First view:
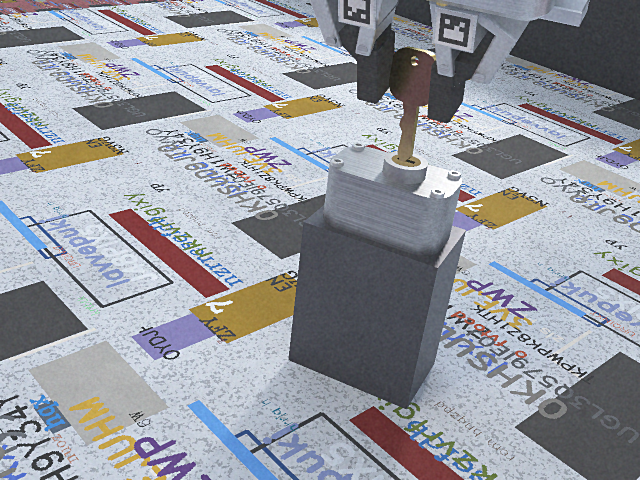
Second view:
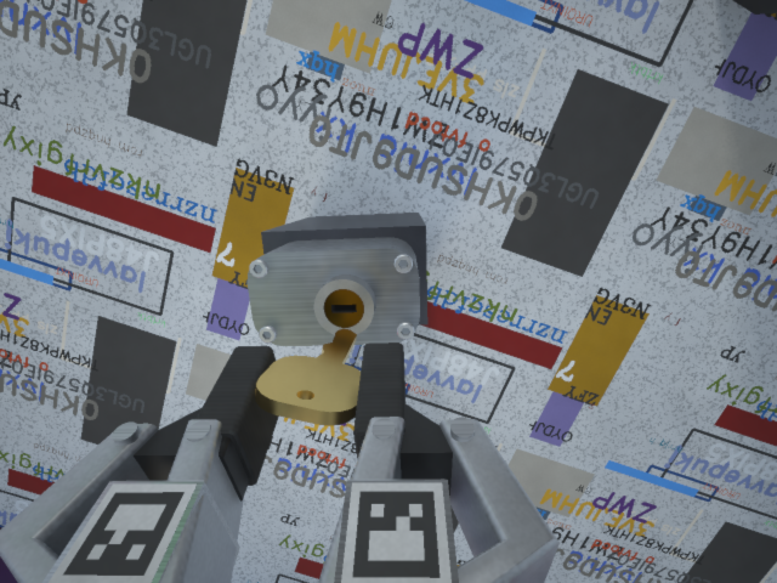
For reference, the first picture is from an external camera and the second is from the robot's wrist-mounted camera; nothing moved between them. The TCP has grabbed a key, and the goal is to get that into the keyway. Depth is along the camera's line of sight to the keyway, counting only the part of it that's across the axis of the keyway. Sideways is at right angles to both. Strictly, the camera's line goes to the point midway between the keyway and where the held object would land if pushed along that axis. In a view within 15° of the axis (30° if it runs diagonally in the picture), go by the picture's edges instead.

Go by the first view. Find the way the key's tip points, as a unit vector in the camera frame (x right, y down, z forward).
[-0.08, 0.89, 0.45]
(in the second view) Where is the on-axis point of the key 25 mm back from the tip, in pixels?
[328, 361]
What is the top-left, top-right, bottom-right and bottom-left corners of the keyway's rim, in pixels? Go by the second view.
[331, 305], [356, 304], [356, 312], [331, 313]
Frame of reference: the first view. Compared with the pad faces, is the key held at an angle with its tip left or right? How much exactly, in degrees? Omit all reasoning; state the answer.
3° right
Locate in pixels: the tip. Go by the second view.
[346, 332]
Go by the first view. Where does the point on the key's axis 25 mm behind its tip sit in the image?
[410, 108]
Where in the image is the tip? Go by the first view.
[402, 160]
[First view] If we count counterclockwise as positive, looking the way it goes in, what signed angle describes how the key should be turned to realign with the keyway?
13°
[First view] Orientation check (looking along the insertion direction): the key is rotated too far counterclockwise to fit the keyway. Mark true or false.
False
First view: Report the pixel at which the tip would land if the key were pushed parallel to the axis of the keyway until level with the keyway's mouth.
[401, 166]
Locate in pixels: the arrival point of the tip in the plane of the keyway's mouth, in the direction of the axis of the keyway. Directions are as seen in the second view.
[347, 329]
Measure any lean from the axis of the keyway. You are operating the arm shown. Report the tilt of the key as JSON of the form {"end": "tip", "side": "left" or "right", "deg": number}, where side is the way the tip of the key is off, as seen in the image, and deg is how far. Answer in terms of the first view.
{"end": "tip", "side": "right", "deg": 2}
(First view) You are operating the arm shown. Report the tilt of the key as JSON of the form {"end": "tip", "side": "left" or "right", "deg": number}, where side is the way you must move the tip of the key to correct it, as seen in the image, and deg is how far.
{"end": "tip", "side": "left", "deg": 2}
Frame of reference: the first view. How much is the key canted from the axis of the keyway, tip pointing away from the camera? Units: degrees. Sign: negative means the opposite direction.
-3
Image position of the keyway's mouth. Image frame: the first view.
[406, 160]
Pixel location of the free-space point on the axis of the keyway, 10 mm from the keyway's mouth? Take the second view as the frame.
[339, 318]
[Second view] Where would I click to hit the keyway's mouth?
[344, 308]
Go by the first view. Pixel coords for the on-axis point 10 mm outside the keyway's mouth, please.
[409, 141]
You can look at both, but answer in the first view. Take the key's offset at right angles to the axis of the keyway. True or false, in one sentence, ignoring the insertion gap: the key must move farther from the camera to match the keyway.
True, it must move farther from the camera.
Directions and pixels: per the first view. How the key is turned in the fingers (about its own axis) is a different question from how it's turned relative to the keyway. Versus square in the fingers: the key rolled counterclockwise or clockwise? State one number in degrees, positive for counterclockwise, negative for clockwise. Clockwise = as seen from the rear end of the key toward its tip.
-13
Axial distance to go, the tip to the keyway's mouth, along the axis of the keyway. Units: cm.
0.3 cm
